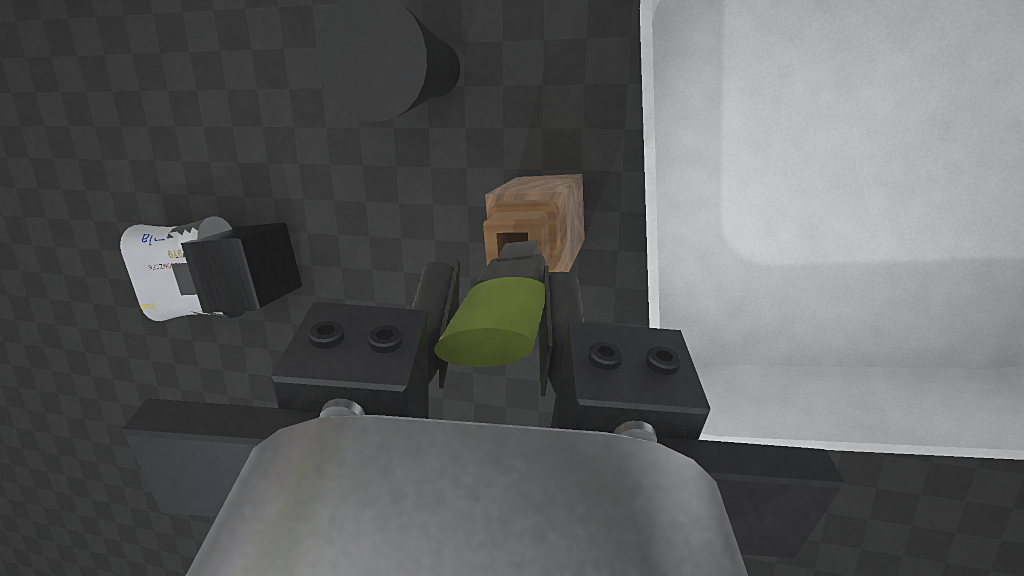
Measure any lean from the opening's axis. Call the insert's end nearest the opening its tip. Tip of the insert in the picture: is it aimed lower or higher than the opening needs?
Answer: higher

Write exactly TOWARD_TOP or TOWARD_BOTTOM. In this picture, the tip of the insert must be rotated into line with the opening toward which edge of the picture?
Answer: TOWARD_BOTTOM

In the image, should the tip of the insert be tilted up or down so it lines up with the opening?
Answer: down

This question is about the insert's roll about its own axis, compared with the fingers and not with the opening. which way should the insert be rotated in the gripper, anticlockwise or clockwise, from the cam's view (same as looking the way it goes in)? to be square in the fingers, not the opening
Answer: clockwise

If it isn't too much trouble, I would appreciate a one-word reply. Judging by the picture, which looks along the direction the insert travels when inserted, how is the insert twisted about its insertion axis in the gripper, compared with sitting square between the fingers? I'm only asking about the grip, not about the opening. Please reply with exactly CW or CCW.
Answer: CCW

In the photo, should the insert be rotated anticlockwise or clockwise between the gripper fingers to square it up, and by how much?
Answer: It should be rotated 13° clockwise between the fingers.

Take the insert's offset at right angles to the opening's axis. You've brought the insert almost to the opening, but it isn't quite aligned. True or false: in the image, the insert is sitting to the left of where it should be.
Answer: False

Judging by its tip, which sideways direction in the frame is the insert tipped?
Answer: Left

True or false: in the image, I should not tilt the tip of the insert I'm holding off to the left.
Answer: True

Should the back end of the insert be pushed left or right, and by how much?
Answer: Left, 5°

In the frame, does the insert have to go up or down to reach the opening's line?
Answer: It has to go up in the frame.

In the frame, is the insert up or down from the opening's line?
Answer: It's down from the line in the frame.

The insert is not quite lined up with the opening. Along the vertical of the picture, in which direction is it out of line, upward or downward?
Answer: Downward

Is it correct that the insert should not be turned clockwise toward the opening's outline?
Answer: No

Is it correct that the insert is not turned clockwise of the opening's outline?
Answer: Yes
